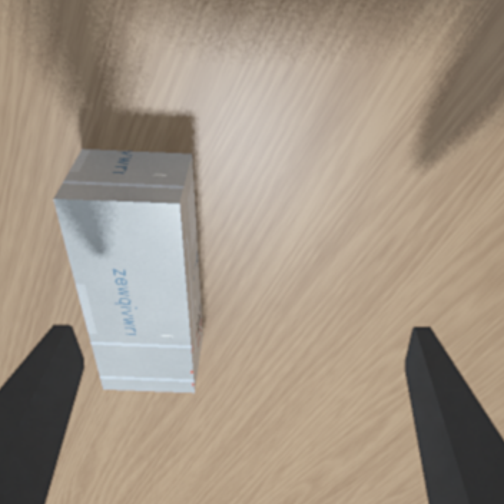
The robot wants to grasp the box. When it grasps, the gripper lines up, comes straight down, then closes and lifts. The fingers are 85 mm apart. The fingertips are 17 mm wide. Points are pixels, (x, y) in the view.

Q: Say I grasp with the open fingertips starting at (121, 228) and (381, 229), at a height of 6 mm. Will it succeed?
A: No.
